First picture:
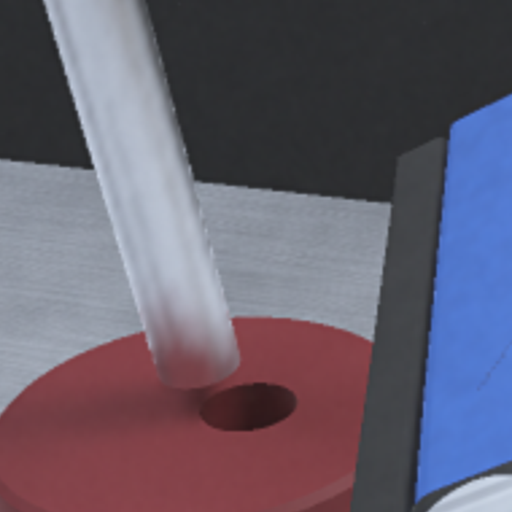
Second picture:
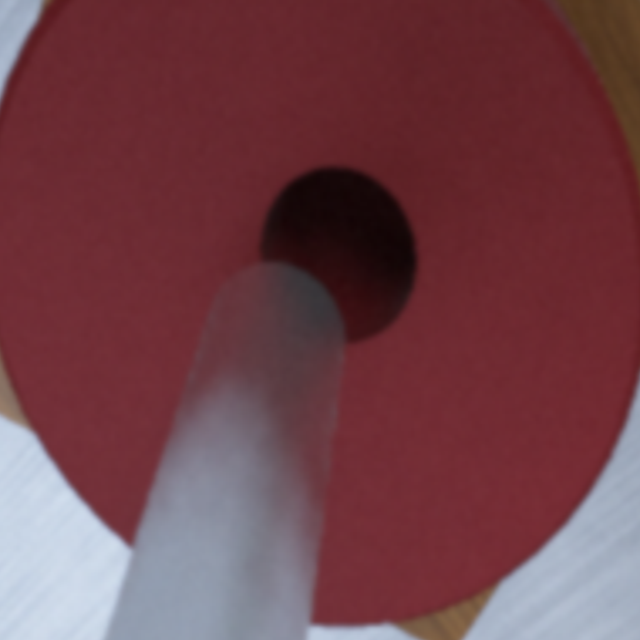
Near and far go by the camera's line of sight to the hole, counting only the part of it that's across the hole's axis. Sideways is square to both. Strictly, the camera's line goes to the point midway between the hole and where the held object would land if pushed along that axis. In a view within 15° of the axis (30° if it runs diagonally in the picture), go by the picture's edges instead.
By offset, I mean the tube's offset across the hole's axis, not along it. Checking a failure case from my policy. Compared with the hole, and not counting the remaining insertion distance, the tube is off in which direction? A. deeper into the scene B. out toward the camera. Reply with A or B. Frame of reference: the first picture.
A
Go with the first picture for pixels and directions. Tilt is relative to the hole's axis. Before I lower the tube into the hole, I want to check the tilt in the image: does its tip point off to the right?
Yes
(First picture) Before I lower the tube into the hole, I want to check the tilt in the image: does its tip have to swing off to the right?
No
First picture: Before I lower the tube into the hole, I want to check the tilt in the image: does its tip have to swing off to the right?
No
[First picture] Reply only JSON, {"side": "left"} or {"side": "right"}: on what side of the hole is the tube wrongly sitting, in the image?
{"side": "left"}
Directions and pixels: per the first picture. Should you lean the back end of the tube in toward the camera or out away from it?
away
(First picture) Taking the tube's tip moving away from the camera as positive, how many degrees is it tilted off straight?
3.0°
